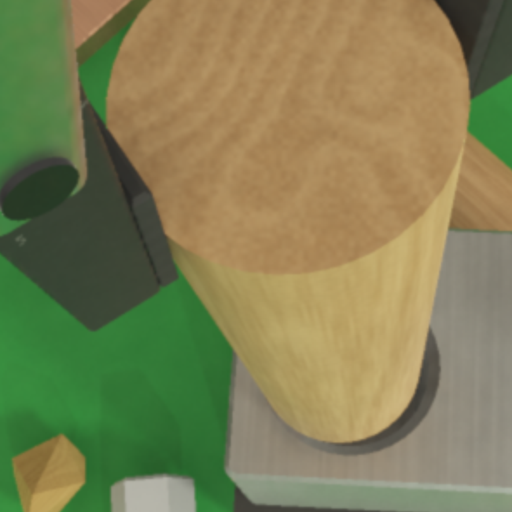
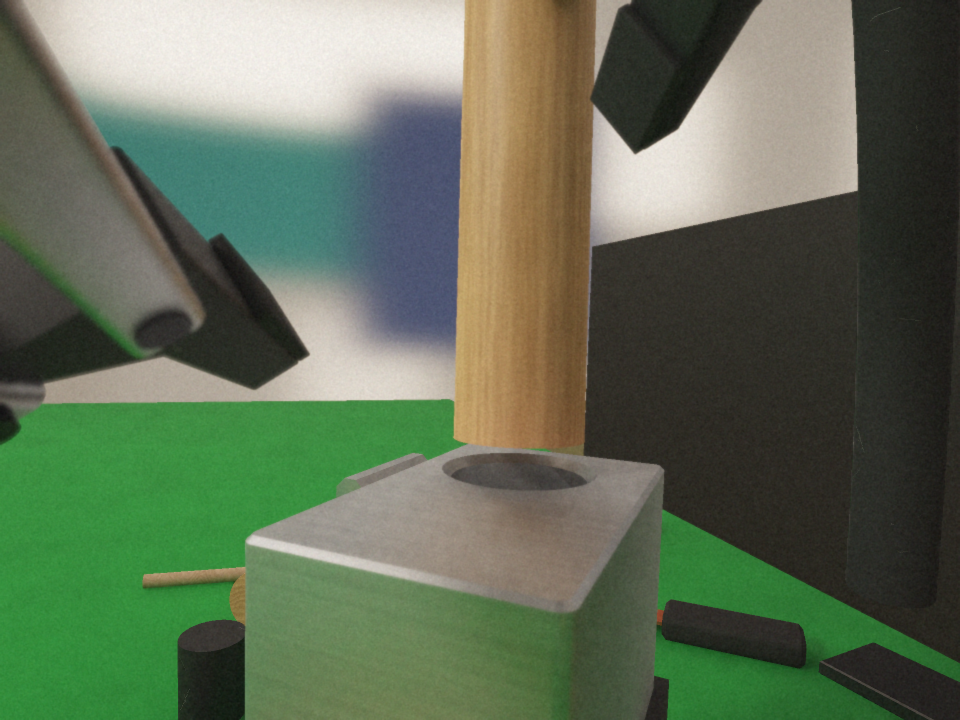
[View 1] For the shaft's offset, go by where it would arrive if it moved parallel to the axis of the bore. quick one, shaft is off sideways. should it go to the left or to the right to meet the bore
to the right
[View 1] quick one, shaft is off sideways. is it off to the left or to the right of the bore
to the left
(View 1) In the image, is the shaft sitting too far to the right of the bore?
No
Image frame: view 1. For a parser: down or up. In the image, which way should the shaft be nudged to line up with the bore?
up
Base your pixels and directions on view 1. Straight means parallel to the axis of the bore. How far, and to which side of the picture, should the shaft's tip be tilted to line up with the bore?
3° to the left
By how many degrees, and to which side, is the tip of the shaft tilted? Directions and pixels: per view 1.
3° to the right
